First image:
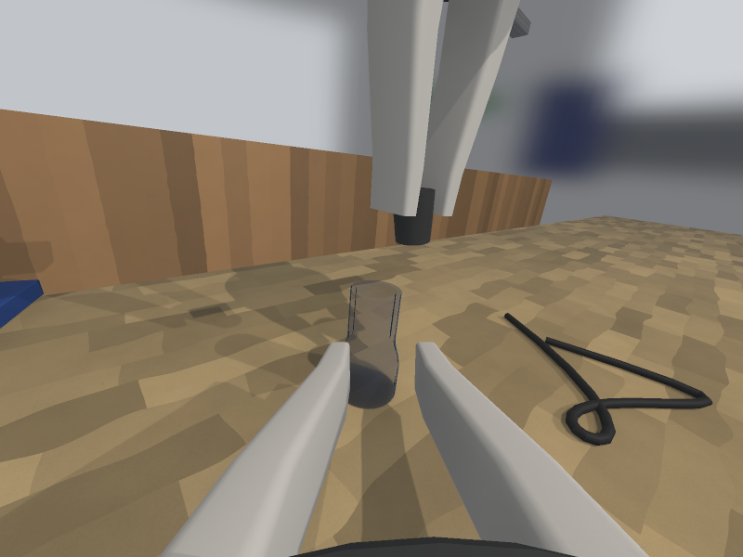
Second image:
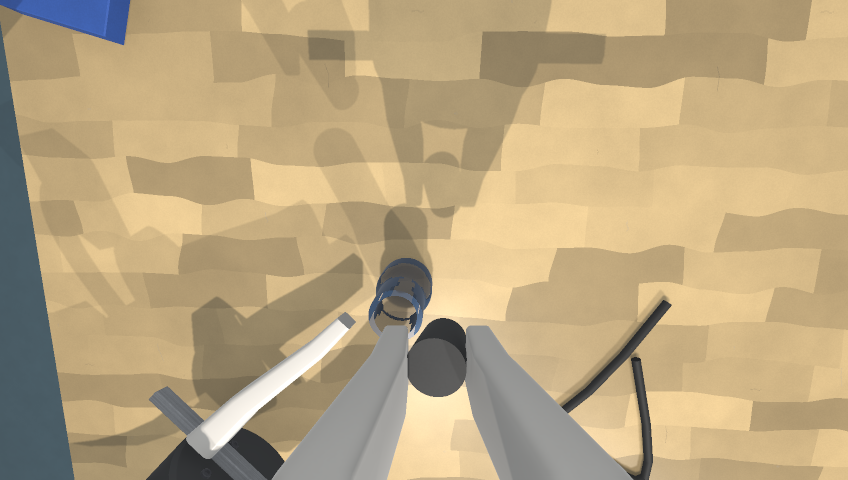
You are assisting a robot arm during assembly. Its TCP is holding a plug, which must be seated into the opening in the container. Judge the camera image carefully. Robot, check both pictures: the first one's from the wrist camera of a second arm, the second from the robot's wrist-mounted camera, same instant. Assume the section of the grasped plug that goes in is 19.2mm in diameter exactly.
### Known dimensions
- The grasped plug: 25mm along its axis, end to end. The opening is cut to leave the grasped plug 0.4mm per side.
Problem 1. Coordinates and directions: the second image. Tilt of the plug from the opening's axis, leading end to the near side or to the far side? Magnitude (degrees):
Far side, 1 degree

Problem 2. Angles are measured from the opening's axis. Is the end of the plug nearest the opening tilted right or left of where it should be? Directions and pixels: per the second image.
right

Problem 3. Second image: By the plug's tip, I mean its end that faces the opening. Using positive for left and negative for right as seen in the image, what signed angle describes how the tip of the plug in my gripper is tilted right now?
-8°
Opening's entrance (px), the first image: [376, 289]
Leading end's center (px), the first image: [412, 240]
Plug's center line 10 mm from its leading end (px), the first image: [412, 220]
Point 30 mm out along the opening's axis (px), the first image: [382, 228]
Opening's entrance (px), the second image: [395, 316]
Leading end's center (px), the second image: [444, 339]
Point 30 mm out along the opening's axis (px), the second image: [386, 344]
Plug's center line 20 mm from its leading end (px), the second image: [437, 361]
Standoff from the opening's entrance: 22.8 mm
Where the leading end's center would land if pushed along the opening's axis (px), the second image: [443, 318]
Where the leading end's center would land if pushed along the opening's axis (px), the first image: [406, 281]
